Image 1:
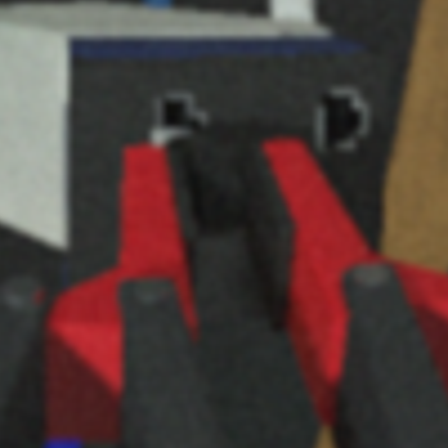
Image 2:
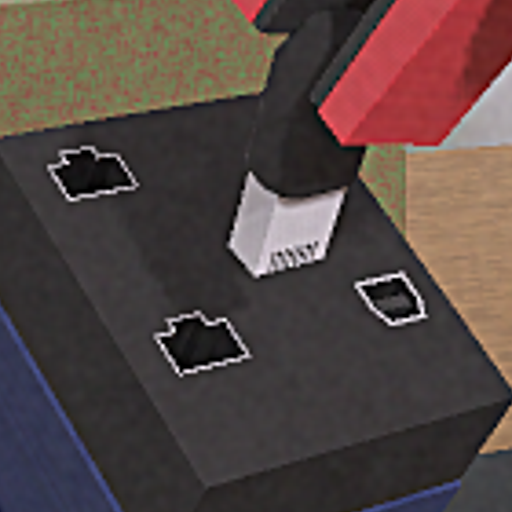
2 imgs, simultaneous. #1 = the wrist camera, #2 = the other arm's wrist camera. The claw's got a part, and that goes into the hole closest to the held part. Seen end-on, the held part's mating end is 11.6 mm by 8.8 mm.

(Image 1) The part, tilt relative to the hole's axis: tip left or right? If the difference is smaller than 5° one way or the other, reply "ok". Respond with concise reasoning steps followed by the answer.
Tip at [169, 158]
30 mm back along its center line: [209, 190]
If it were straight, that would be at [185, 198]
The difference has a component of 23.6 px right
At about 6.09 px/mm, that's 23.6 / 6.09 = 3.9 mm
Its tail end leans asin(3.9 / 30) = 7° that way, so its tip points left
Answer: Left
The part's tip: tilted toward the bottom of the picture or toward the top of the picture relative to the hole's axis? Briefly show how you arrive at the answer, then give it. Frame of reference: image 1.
Tip at [169, 158]
30 mm back along its center line: [209, 190]
If it were straight, that would be at [185, 198]
The difference has a component of 7.0 px toward the top of the picture
At about 5.71 px/mm, that's 7.0 / 5.71 = 1.2 mm
Its tail end leans asin(1.2 / 30) = 2° that way, so its tip points toward the bottom of the picture
Answer: Down
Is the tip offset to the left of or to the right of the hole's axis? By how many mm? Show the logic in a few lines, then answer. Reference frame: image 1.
Tip at [169, 158], hole at [174, 125]
Gap along the axis ≈ 23.5 mm
Pushed straight in, it lands at [159, 134]
Its miss has a component of 14.6 px left
Scale that way ≈ 4.69 px/mm
Offset = 14.6 / 4.69 = 3.1 mm
Answer: Left, 3.1 mm
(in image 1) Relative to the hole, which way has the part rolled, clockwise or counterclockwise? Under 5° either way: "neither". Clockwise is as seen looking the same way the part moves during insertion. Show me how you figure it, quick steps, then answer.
Across its tip, its midline runs from [169, 187] to [169, 129]
Matched to the hole, that would run from [169, 187] to [170, 129]
So it's rolled about 1° counterclockwise
Answer: neither
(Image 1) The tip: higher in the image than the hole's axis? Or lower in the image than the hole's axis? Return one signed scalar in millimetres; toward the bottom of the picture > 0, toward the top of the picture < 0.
1.9
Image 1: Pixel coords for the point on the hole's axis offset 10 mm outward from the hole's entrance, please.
[179, 135]
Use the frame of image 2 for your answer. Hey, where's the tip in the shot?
[275, 253]
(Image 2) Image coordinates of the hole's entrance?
[202, 346]
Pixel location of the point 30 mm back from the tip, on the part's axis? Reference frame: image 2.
[328, 80]
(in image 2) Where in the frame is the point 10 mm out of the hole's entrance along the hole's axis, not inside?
[223, 302]
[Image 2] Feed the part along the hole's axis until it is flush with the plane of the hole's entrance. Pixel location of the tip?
[223, 359]
